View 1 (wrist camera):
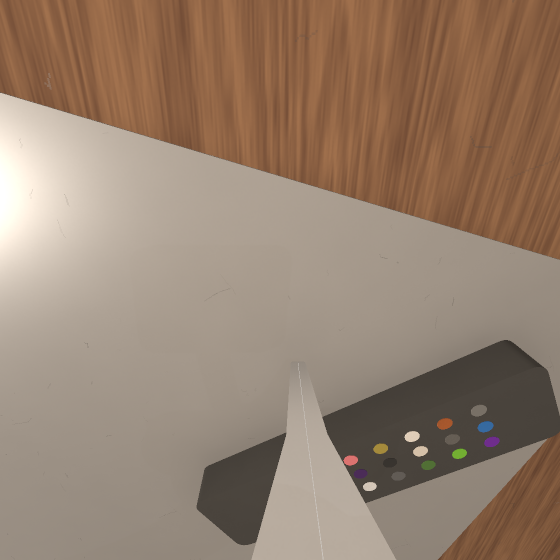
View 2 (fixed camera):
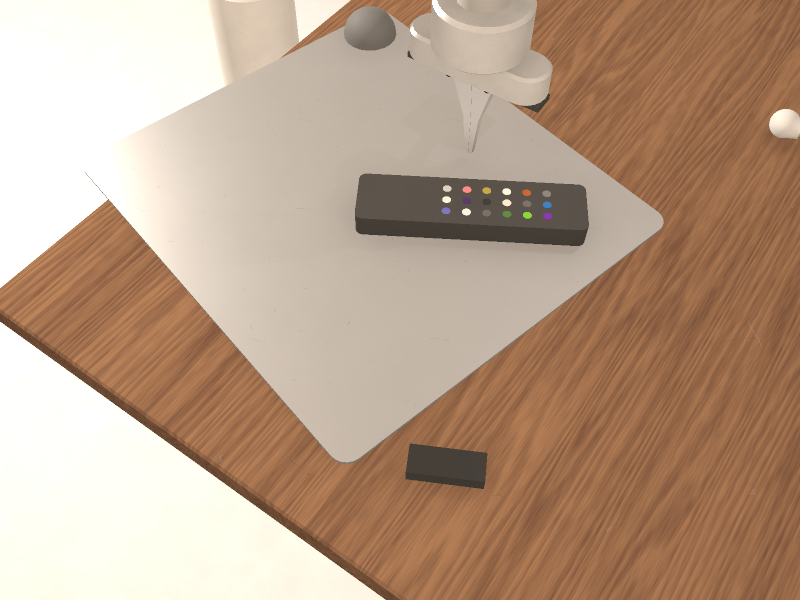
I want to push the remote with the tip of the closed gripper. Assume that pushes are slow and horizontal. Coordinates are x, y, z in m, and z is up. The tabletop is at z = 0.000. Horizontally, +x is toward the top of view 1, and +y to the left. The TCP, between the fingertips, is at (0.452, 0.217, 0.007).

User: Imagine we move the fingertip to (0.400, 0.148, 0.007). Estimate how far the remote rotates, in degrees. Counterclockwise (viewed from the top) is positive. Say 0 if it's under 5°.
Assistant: -23

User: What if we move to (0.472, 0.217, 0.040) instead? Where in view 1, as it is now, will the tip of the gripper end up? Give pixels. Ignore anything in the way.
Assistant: (306, 381)
